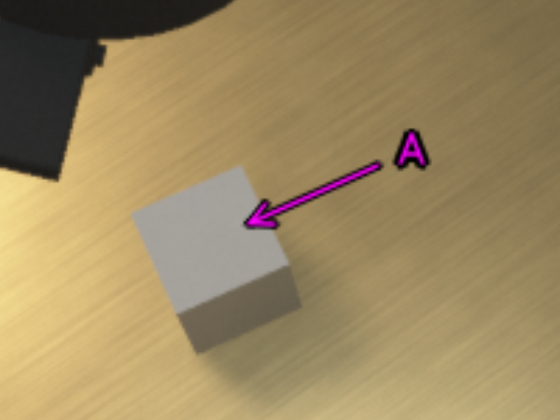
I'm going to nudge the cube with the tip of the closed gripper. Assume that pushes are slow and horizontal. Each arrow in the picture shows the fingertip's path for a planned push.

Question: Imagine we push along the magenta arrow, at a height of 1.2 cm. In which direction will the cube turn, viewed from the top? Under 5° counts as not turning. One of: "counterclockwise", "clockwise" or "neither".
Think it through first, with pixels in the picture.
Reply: The push goes from (377, 165) to (249, 223).
In the picture, it goes mostly left.
The center of mass is at (218, 261). Projected to the push's height, it's at (220, 266).
The push's line passes above the center of mass.
Pushing left, above the center of mass, turns it counterclockwise.
Answer: counterclockwise
